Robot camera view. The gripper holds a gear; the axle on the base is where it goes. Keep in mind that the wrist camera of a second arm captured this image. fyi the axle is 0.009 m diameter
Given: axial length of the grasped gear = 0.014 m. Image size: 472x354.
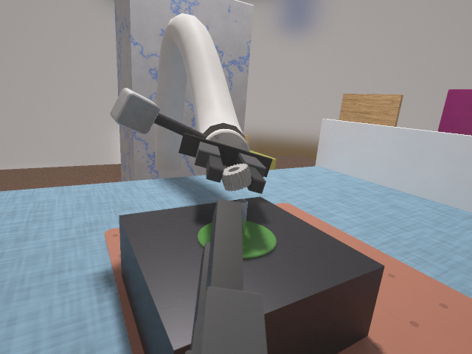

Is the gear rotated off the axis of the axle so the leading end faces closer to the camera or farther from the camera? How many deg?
Farther, 5°
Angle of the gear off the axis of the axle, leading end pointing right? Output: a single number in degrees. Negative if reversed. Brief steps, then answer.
Leading end at (238, 184)
10 mm back along its center line: (235, 173)
If it were straight, that would be at (239, 173)
The difference has a component of 4.2 px left
At about 1.22 px/mm, that's 4.2 / 1.22 = 3.4 mm
Its top leans asin(3.4 / 10) = 20° that way, so its leading end points right
Final answer: 20
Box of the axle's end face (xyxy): [237, 198, 247, 202]
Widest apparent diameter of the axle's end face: 11 px
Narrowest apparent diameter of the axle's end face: 4 px
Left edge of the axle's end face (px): (237, 200)
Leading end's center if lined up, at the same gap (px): (243, 185)
